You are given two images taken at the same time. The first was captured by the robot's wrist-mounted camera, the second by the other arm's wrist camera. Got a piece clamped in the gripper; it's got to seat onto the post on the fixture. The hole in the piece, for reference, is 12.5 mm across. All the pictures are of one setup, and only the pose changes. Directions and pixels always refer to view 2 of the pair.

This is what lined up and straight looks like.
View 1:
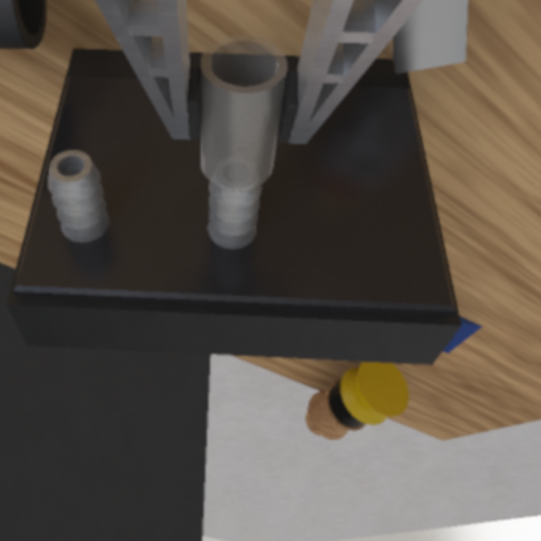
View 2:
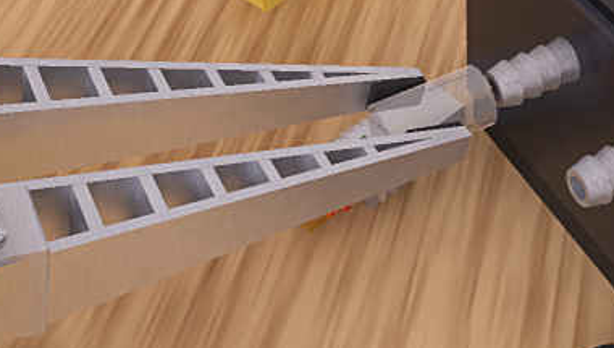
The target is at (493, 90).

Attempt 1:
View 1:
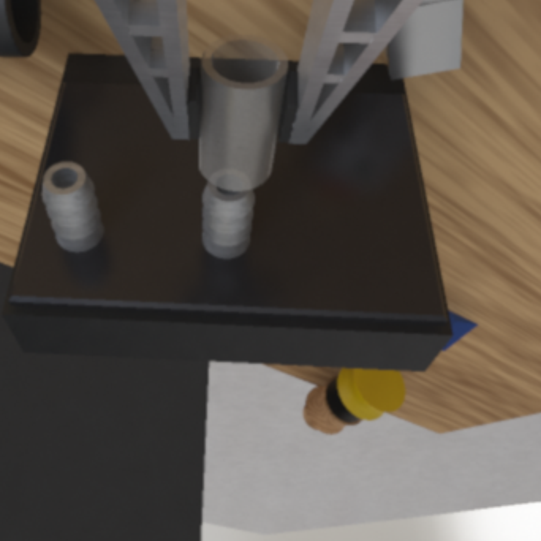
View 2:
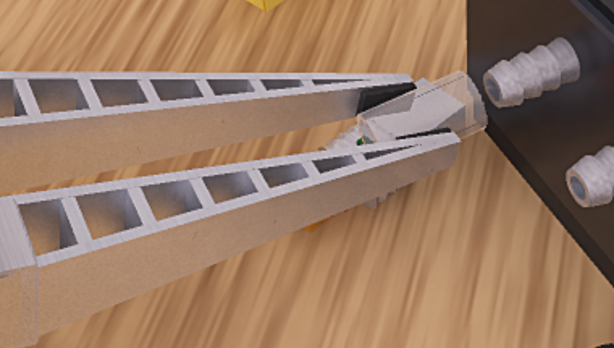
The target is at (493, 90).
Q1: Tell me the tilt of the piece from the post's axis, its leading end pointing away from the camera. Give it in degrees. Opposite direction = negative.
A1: -3

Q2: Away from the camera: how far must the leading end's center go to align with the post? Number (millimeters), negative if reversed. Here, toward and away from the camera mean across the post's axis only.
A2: -1.8
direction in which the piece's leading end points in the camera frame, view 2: [0.87, -0.39, 0.30]
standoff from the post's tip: 5.5 mm

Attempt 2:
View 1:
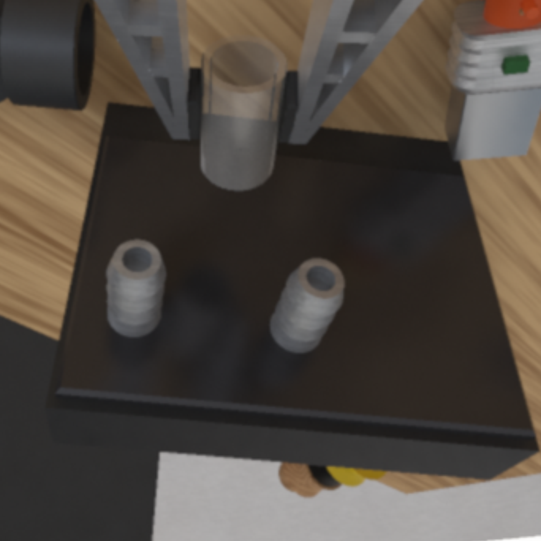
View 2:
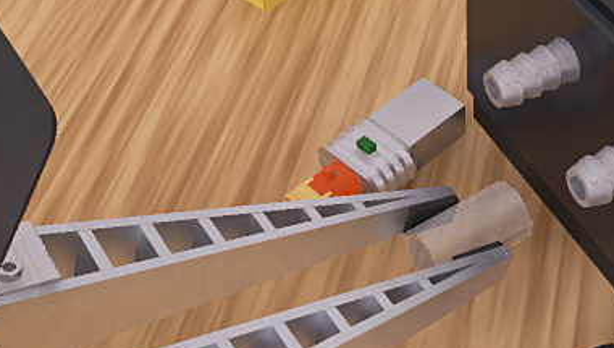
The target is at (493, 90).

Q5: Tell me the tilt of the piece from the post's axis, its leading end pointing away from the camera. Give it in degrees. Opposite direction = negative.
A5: +5

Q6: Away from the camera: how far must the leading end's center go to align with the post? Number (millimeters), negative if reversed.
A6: -8.3
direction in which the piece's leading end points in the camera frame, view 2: [0.81, -0.40, 0.43]
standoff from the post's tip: 4.7 mm

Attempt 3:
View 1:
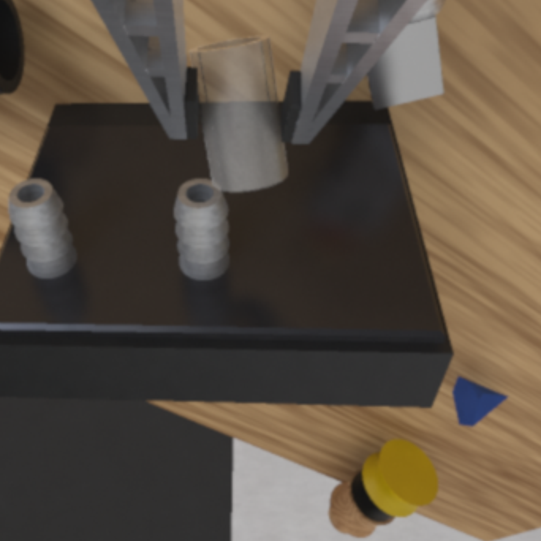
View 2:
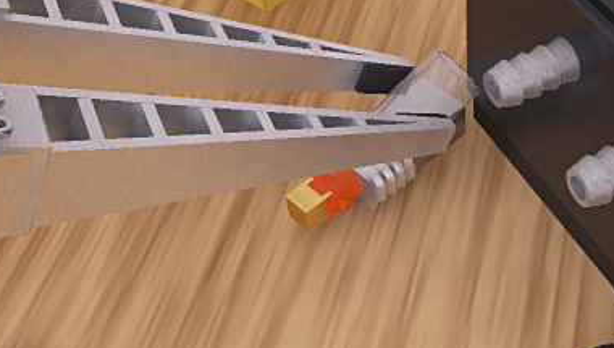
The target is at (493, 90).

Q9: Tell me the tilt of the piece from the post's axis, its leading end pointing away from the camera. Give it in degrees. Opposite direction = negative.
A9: -13

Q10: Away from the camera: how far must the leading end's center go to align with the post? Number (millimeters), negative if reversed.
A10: -7.3
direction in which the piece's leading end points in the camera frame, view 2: [0.70, -0.70, 0.12]
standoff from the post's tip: 3.9 mm
